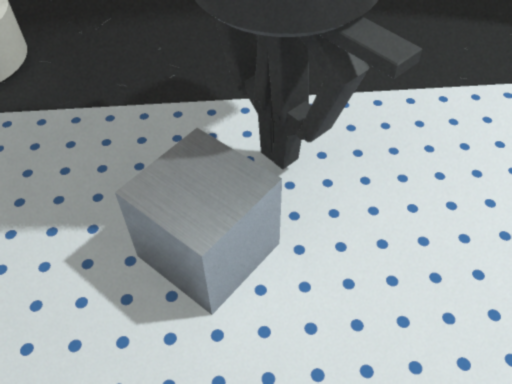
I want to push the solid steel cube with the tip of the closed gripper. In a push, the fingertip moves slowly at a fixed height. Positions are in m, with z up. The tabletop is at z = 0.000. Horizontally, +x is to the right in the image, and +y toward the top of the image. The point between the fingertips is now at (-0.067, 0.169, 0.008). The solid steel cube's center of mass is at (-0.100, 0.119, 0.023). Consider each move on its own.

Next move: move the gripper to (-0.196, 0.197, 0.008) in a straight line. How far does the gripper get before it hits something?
All the way

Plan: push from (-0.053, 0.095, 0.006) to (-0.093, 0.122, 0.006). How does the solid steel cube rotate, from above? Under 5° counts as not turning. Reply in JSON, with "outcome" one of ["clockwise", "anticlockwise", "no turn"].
{"outcome": "anticlockwise"}

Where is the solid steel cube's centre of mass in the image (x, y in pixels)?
(204, 220)

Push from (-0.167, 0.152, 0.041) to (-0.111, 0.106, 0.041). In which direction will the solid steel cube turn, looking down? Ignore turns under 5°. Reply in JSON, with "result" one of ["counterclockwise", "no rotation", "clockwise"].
{"result": "counterclockwise"}

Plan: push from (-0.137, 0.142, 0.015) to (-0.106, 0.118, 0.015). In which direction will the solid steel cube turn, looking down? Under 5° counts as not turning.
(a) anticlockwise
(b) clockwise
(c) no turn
a
